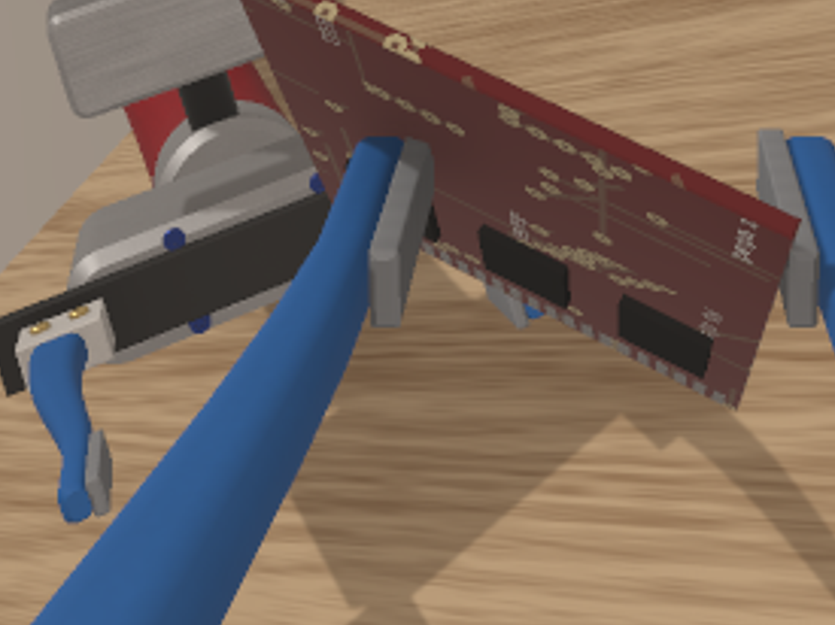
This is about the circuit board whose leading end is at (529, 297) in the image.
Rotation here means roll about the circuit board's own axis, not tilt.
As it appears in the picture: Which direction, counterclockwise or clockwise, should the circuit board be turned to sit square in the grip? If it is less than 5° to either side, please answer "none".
Counterclockwise
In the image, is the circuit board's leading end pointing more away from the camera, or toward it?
Away
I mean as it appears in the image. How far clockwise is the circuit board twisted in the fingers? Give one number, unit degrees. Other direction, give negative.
26
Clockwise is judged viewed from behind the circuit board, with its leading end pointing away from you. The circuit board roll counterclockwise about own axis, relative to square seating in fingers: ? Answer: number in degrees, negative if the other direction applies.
-26
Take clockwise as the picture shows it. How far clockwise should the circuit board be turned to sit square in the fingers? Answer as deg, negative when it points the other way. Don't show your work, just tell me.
-26
